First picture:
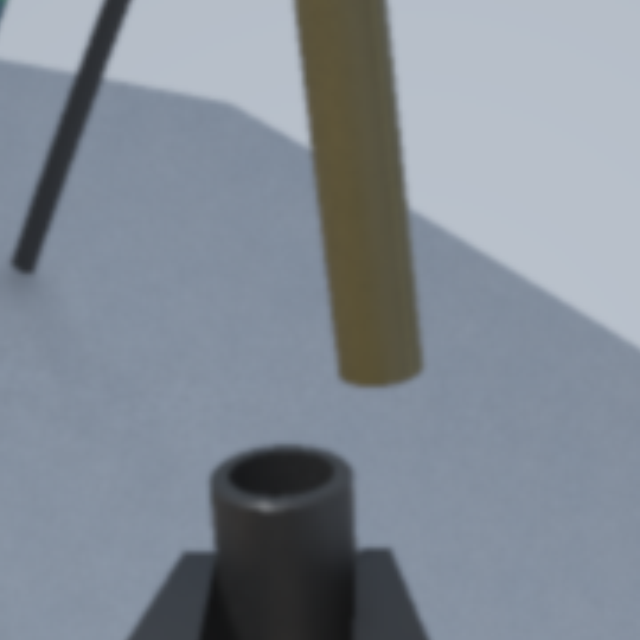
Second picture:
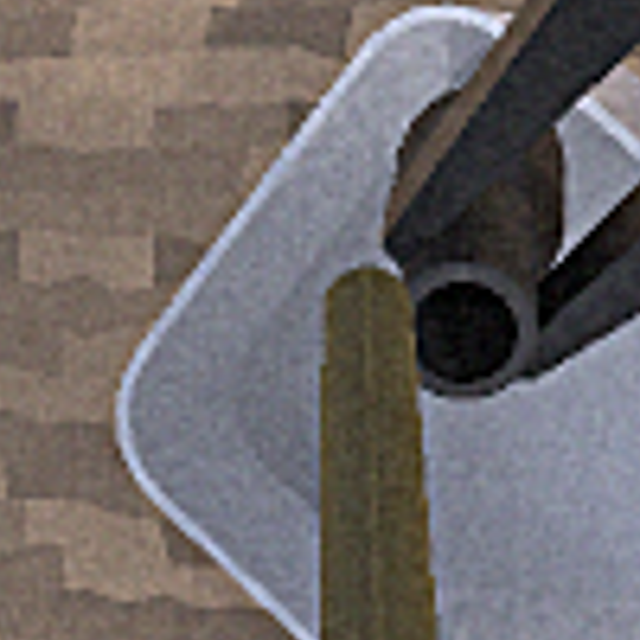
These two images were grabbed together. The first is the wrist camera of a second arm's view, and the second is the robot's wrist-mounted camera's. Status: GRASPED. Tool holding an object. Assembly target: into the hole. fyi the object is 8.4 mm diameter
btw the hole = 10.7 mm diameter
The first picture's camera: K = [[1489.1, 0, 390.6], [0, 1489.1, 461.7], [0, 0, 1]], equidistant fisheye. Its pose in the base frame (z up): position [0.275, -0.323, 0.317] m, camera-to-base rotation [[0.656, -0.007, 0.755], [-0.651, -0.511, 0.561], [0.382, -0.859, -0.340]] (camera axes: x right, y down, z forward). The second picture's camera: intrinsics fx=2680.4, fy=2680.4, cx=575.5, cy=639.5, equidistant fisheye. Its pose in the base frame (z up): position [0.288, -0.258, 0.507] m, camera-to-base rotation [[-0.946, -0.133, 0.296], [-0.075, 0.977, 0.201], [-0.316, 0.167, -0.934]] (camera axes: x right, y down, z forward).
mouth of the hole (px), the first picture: [281, 473]
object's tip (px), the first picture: [381, 369]
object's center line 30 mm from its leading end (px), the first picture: [347, 68]
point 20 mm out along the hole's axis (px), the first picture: [270, 280]
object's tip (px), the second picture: [367, 308]
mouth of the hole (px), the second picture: [463, 332]
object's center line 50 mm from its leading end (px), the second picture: [374, 532]
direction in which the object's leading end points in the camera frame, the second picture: [-0.08, -0.46, 0.89]
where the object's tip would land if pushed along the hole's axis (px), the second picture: [374, 276]
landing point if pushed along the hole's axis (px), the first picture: [383, 462]

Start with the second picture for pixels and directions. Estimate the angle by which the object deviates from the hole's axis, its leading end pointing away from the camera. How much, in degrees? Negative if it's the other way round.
-1

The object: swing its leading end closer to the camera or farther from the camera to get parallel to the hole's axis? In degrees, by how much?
farther, 1 degree

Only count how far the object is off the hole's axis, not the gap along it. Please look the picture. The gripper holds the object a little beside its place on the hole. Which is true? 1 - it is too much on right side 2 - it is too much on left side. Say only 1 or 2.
2

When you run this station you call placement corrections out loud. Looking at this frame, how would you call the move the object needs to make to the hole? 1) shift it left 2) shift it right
2

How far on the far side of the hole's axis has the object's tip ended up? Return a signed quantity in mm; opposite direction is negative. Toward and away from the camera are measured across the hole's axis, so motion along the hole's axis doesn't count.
-4.3

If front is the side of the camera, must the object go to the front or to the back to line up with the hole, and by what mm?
To the back, 4.3 mm.

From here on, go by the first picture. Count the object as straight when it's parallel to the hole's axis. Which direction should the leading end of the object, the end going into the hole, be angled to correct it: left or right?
left

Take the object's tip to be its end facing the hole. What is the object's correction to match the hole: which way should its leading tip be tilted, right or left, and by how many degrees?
Left, 4 degrees
